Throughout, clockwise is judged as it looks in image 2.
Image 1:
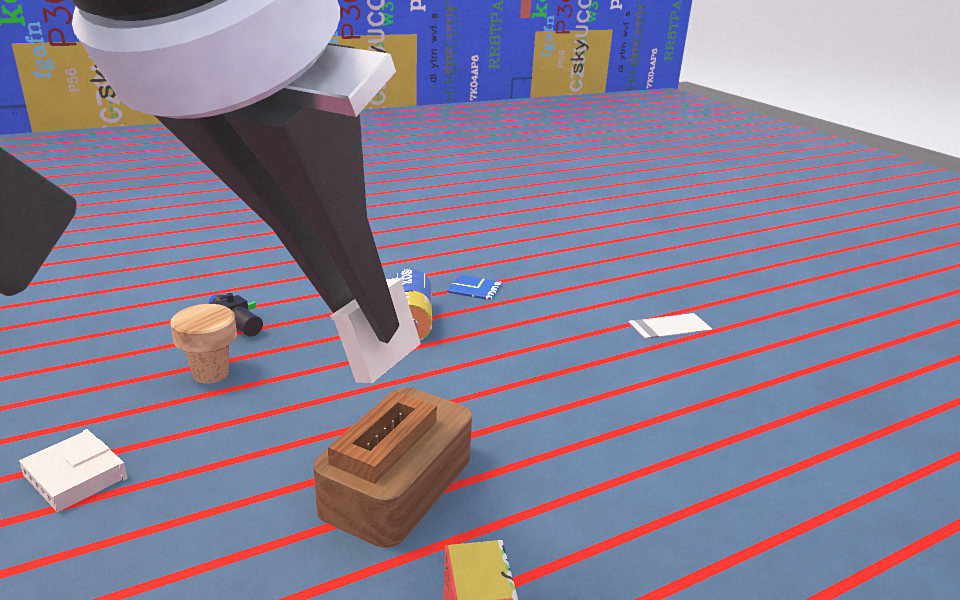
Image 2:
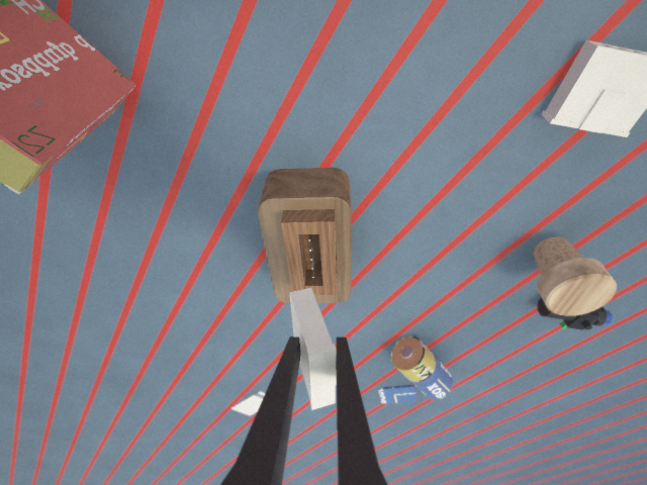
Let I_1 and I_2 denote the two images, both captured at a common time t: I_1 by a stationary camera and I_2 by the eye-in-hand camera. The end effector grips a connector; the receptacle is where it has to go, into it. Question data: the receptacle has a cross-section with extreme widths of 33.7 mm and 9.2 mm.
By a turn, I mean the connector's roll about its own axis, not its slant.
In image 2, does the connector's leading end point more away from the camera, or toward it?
Away

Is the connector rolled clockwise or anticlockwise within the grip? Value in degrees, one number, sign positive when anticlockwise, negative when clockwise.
0
